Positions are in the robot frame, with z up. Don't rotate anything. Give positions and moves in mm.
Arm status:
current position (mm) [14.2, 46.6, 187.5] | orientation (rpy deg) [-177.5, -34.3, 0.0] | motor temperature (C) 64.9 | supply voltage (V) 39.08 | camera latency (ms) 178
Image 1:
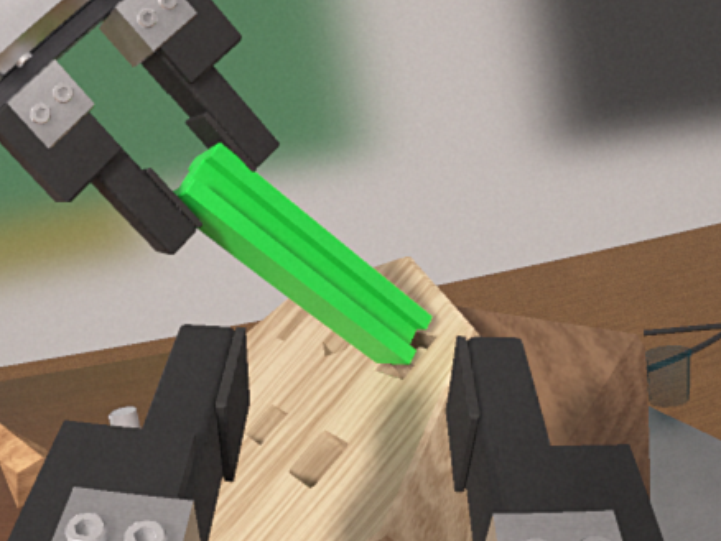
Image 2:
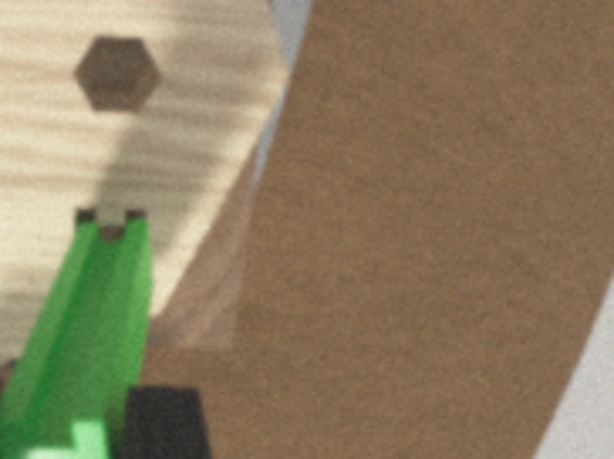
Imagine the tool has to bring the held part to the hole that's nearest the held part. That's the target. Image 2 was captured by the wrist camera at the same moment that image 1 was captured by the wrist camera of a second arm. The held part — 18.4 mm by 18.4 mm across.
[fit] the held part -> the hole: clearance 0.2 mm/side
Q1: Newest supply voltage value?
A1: 39.08 V
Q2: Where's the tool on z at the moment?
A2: 187.5 mm
